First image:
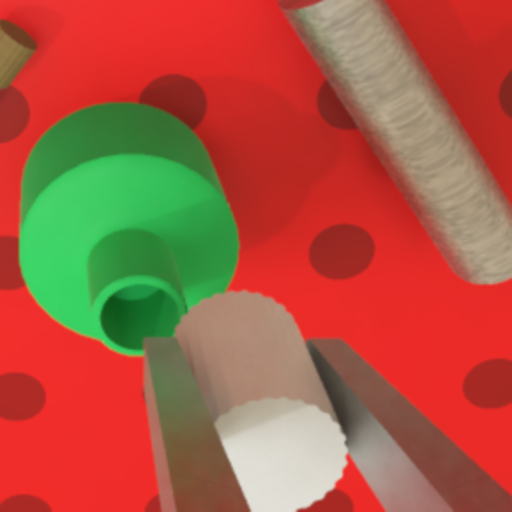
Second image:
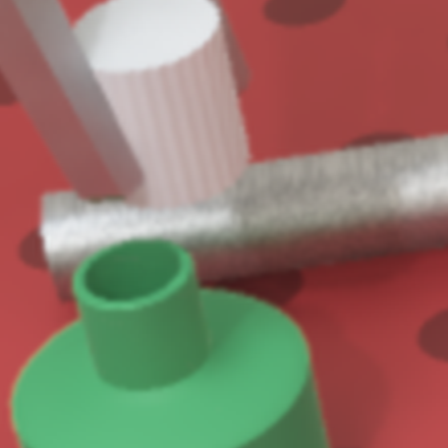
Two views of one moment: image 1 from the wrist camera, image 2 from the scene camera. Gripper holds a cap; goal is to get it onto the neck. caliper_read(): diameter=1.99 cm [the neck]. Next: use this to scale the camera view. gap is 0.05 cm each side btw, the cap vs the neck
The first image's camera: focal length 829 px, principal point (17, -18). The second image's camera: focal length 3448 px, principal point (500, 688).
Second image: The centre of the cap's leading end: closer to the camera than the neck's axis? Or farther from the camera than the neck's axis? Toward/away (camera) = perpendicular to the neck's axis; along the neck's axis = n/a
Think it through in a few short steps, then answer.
The second image: leading end at (175, 167), neck at (132, 271)
The first image: leading end at (235, 344), neck at (139, 317)
Let g be the gap along the axis, d the offset away from the second image's camera, and s the offset to the right in the second image
s ≈ 11.0 mm
In the second image it looks 14.9 mm out along the axis: 0.83 g + 0.55 d - 0.01 s = 14.9
In the first image it looks 7.0 mm out along the axis: 0.64 g - 0.43 d + 0.64 s = 7.0
Solving: g = 9.1 mm, d = 13.6 mm
Answer: farther
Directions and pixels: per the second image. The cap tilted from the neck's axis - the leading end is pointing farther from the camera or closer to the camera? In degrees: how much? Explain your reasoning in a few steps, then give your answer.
If it were straight, the cap would be seen about 58° from end-on
It's seen about 58° from end-on
Its rear end leans 58 - 58 = 0°
Answer: 0°
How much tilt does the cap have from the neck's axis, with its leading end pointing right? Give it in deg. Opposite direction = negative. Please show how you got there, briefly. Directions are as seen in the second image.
Leading end at (175, 167)
20 mm back along its center line: (151, 62)
If it were straight, that would be at (151, 62)
The difference has a component of 0.0 px left
At about 6.24 px/mm, that's 0.0 / 6.24 = 0.0 mm
Its rear end leans asin(0.0 / 20) = 0° that way
Answer: 0
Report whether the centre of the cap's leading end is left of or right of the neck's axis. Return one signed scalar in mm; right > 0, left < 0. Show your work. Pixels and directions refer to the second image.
Leading end at (175, 167), neck at (132, 271)
Gap along the axis ≈ 9.0 mm
Pushed straight on, it lands at (186, 212)
Its miss has a component of 67.2 px right
Scale that way ≈ 6.09 px/mm
Offset = 67.2 / 6.09 = 11.0 mm
Answer: 11.0
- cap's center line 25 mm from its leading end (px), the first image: (269, 451)
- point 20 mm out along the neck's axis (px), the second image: (106, 168)
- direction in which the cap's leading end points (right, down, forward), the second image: [0.14, 0.74, 0.66]
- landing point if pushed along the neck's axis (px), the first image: (225, 312)
